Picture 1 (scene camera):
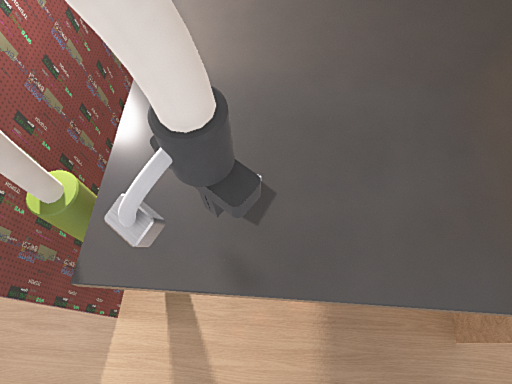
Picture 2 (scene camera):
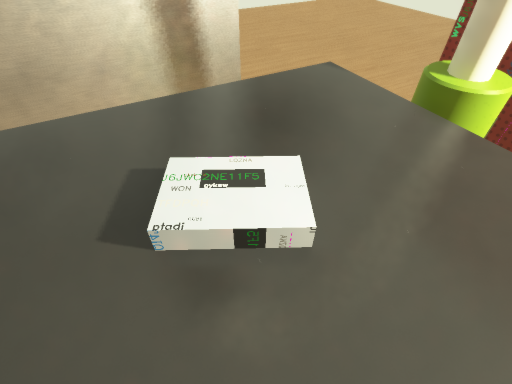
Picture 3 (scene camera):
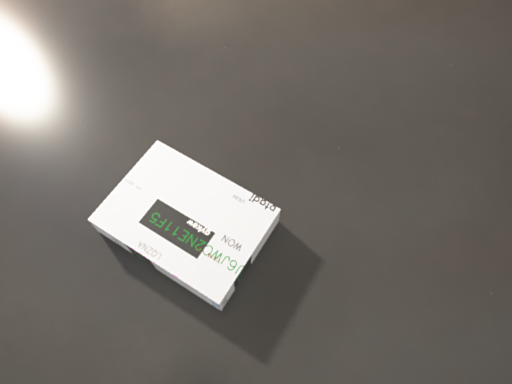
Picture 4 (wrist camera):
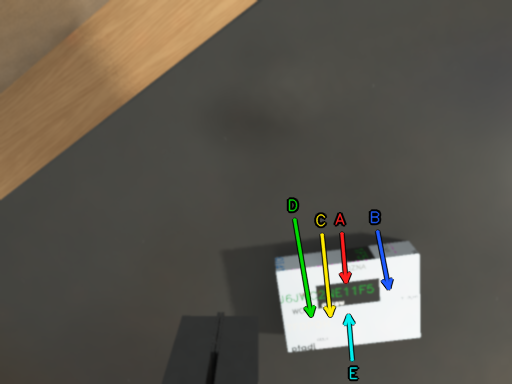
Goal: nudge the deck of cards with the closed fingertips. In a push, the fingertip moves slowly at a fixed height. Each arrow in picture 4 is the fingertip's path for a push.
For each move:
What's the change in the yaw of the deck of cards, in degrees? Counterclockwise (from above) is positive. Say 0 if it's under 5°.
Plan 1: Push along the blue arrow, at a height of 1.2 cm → -32
